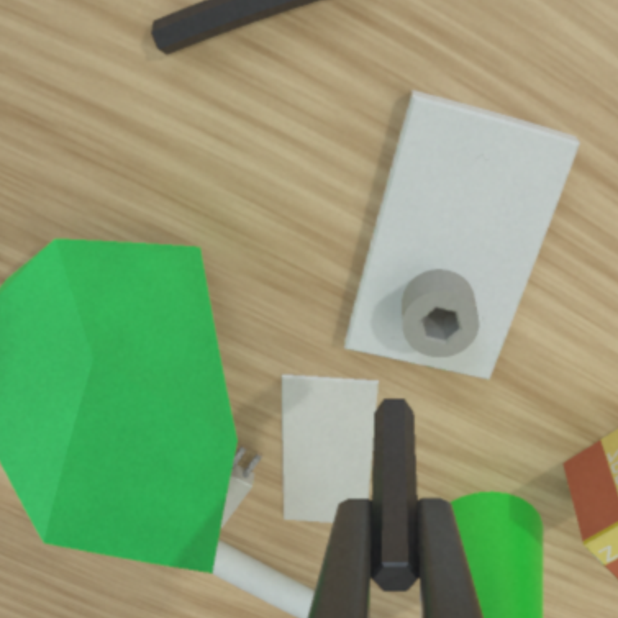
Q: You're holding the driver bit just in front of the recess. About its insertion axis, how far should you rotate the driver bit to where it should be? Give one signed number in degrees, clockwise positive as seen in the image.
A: +15°

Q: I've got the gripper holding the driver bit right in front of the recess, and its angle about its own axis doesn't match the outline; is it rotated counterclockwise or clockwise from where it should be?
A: It's rotated 15° counterclockwise from where it should be.

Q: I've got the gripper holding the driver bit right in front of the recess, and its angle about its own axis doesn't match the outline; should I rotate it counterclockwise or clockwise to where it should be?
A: Rotate it 15° clockwise.

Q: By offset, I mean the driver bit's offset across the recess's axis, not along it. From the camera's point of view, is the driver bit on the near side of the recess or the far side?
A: The far side.

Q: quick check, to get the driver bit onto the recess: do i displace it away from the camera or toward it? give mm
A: toward the camera, 8 mm

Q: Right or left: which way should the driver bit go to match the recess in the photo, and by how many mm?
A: Right, 11 mm

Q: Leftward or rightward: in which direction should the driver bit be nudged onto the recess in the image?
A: Rightward

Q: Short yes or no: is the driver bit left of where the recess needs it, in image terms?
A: Yes
